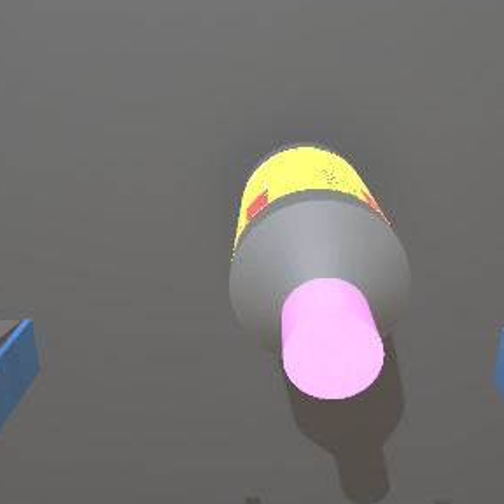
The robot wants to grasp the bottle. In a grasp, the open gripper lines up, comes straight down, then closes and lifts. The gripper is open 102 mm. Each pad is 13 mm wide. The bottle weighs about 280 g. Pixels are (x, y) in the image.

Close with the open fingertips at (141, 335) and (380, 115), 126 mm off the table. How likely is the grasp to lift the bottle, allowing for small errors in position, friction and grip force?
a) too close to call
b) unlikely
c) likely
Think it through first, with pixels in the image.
Way in: clear.
Between the pads: nothing. They close 15 mm to the side of it.
Answer: b
